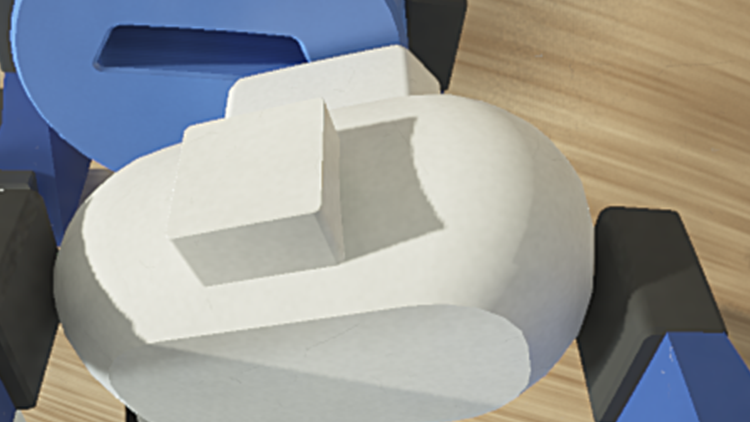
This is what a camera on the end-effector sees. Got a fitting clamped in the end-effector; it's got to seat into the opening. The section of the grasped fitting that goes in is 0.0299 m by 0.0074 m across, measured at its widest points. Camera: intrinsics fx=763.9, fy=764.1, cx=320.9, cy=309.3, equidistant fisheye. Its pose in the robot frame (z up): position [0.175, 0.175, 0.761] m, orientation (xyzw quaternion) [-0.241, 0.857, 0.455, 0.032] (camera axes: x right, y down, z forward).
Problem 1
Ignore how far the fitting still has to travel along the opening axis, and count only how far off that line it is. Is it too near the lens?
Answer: No
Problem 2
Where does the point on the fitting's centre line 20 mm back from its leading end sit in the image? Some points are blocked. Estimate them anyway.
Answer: [321, 189]
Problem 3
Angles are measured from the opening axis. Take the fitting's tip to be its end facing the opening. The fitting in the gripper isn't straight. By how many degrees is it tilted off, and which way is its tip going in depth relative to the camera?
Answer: 2°, tip away from the camera
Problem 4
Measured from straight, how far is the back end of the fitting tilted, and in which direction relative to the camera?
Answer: 2°, toward the camera
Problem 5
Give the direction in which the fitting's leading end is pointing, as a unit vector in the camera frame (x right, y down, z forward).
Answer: [0.02, -0.83, 0.55]
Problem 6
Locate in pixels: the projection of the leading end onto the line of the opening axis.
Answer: [202, 61]
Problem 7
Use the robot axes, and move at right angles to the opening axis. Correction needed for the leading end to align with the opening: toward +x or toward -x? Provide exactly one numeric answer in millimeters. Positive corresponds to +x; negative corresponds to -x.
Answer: 15.7
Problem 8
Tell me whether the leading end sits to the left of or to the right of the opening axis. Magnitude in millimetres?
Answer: 16.5 mm right
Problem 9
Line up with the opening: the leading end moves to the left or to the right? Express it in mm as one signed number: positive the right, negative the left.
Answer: -16.5
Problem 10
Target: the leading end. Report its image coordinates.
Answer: [324, 81]
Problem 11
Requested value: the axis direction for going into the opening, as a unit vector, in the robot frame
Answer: [0.27, 0.00, -0.96]
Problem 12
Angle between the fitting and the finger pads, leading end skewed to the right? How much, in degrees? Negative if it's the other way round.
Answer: 0
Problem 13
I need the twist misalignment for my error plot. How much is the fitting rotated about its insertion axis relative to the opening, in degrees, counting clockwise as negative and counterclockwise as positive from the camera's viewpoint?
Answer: 23°
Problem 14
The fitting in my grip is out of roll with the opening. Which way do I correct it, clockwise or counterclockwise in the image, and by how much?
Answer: Clockwise, by 23°.
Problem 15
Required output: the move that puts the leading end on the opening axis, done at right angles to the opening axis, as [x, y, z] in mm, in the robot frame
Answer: [15.7, 2.9, 4.4]
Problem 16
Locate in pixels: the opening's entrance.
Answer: [204, 54]
